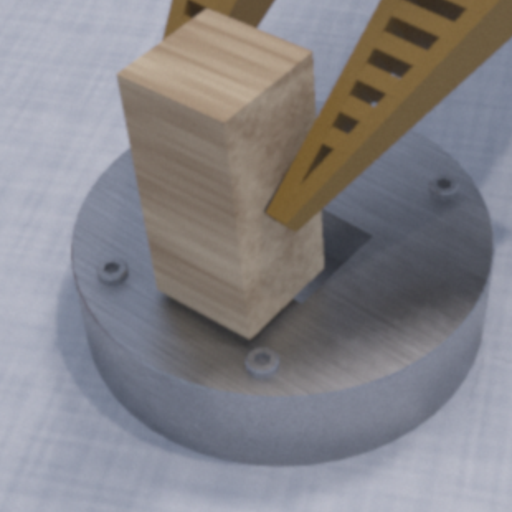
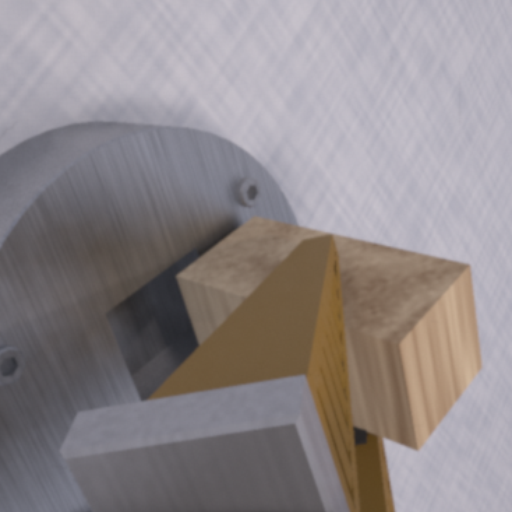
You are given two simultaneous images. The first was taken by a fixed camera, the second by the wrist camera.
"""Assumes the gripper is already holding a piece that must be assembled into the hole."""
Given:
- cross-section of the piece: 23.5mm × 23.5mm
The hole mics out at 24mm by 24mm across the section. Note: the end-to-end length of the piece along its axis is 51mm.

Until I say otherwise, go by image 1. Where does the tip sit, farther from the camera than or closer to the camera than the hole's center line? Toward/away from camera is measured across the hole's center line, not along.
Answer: Closer
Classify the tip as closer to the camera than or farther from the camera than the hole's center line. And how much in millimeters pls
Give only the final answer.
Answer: Closer, 11 mm
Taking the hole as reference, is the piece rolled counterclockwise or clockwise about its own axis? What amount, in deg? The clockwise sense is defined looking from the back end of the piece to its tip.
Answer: Counterclockwise, 1°
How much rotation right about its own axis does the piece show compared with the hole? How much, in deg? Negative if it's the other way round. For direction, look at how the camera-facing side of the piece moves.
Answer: 1
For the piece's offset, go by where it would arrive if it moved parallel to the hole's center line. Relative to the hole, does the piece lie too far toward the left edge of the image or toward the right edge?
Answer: It lies too far toward the left edge.
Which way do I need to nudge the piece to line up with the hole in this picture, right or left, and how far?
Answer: Right, 11 mm
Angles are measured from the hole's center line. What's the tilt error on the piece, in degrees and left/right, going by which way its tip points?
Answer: 2° right
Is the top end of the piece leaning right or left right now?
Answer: Left
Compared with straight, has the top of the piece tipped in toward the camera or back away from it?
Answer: It has tipped 2 degrees back away from the camera.
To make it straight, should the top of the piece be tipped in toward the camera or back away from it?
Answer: It should be tipped 2 degrees in toward the camera.
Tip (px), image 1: [241, 278]
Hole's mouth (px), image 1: [292, 243]
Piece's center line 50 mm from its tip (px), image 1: [215, 68]
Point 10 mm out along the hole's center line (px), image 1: [291, 207]
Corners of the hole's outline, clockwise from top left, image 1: [209, 250], [283, 187], [373, 235], [302, 303]
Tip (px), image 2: [231, 291]
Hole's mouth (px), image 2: [171, 329]
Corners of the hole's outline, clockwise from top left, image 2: [104, 313], [195, 247], [228, 342], [146, 413]
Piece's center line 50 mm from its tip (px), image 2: [438, 354]
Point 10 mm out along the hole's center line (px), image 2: [206, 340]
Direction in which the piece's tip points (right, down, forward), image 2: [-0.79, -0.18, 0.59]
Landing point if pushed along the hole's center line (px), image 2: [224, 290]
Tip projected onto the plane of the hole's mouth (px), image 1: [241, 285]
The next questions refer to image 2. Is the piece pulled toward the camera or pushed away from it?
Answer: pushed
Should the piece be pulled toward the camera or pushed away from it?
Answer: pulled
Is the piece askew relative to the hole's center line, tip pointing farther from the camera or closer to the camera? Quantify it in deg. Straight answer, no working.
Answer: Closer, 2°
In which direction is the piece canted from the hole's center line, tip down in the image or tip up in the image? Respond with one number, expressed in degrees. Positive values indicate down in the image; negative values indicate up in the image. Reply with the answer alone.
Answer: -2
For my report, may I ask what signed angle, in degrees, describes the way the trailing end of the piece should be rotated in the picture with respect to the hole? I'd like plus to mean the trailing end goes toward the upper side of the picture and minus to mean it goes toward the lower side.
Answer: +2°
